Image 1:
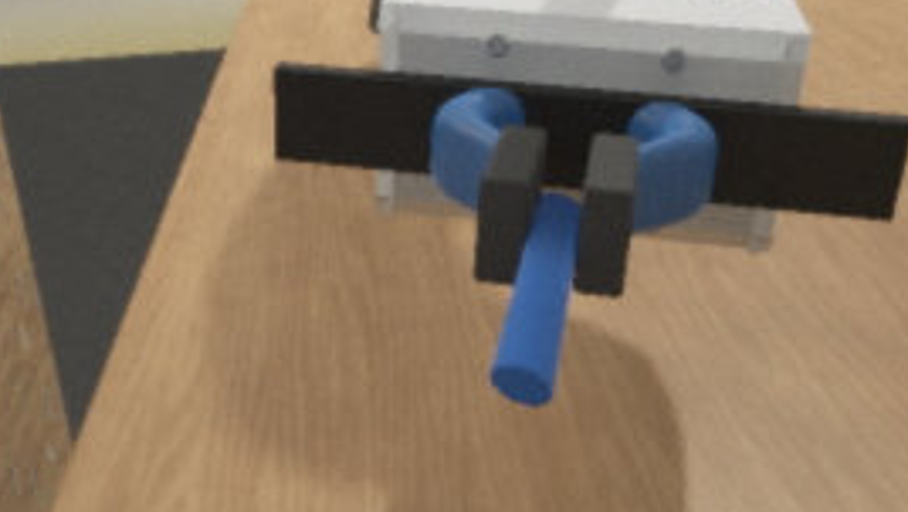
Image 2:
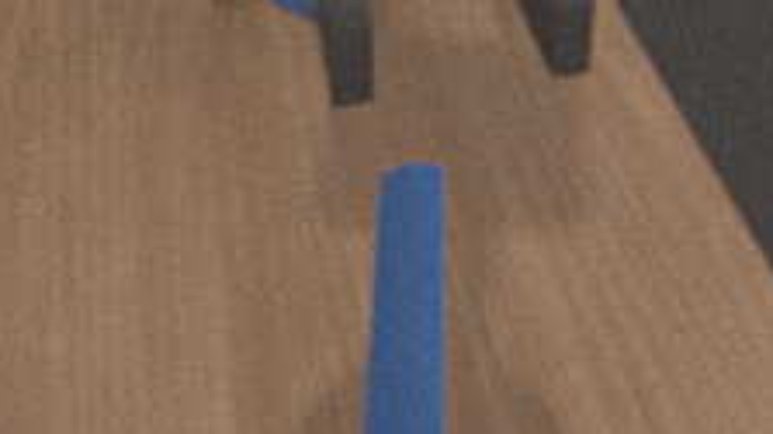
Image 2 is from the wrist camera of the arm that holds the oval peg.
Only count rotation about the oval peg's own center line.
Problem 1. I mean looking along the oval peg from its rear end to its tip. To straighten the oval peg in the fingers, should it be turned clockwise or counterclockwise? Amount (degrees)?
19 degrees clockwise
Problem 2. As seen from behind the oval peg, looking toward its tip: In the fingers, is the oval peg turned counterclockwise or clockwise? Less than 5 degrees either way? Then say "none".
Counterclockwise
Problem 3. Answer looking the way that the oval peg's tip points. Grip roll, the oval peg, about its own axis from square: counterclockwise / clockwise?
Counterclockwise
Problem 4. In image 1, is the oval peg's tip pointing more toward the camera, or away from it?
Toward
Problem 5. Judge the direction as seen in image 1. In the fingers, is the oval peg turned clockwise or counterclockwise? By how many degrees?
19 degrees clockwise
